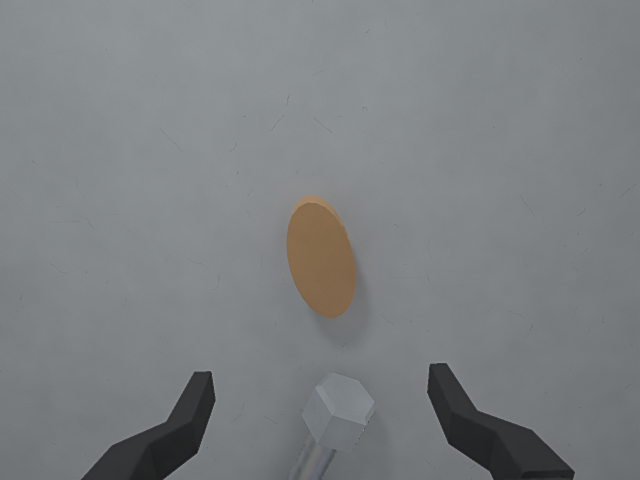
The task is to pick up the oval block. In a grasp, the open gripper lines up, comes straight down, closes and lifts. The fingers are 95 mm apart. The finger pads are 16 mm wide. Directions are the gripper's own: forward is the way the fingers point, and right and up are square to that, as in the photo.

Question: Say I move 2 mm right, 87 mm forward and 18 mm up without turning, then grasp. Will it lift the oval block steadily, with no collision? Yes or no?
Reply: Yes

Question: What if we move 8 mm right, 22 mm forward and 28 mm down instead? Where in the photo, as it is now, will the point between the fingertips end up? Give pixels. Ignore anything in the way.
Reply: (337, 396)

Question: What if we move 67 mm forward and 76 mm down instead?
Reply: (321, 404)
